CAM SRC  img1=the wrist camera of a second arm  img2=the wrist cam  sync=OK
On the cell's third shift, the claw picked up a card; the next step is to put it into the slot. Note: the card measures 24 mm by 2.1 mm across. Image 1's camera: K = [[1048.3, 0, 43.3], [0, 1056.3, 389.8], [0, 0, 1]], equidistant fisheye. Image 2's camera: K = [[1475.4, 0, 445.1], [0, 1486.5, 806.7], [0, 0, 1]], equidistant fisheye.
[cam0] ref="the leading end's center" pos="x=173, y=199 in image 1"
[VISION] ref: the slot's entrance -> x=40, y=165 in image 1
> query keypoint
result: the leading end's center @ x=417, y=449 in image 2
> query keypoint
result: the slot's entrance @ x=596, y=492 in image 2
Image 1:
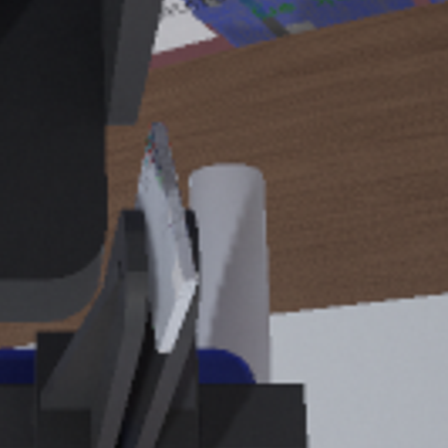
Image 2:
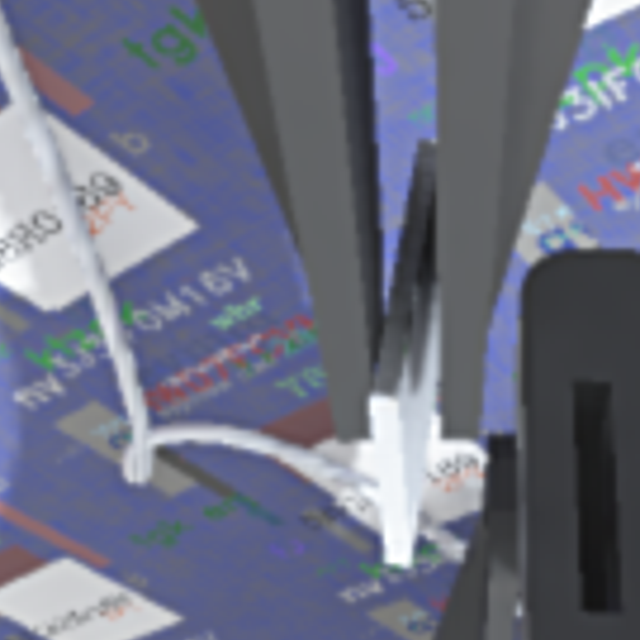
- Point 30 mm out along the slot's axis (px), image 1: x=41, y=251
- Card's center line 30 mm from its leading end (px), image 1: x=152, y=278
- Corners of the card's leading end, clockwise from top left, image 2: x=425, y=339, x=446, y=342, x=409, y=566, x=387, y=564
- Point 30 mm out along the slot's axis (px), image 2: x=630, y=334
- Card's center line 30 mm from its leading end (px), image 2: x=409, y=274
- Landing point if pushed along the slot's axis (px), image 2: x=419, y=493
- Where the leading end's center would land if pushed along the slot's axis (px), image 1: x=182, y=168
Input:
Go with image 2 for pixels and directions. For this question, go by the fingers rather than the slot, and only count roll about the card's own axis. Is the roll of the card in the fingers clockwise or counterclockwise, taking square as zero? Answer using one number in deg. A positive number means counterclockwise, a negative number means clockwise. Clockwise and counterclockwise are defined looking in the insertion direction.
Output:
-8
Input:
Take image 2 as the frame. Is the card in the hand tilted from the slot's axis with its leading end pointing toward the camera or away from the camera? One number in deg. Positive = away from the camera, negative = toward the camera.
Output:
+1
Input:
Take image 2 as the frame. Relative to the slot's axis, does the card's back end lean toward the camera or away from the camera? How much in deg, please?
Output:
Toward, 1°
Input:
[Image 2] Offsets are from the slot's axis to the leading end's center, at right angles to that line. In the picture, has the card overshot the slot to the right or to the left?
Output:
It has overshot to the left.
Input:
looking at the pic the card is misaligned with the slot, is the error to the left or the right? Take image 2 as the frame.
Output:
to the left
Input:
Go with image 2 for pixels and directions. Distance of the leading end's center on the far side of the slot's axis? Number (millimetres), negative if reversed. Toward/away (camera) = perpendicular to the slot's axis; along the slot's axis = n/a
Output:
-2
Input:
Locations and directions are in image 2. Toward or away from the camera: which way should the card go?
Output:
Away from the camera
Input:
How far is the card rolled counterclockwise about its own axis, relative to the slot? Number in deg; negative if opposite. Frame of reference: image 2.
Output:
-8
